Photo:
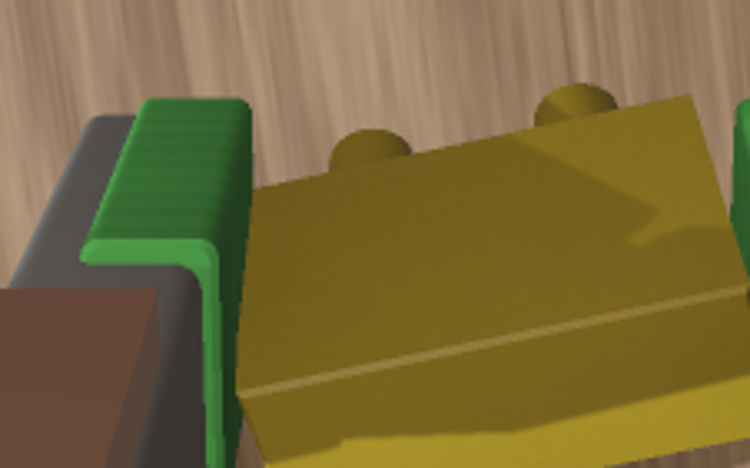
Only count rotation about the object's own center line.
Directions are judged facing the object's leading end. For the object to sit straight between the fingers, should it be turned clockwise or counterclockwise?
counterclockwise

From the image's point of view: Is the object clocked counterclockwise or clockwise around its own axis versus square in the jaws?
counterclockwise

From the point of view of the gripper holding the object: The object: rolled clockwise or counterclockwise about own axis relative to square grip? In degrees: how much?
counterclockwise, 13°
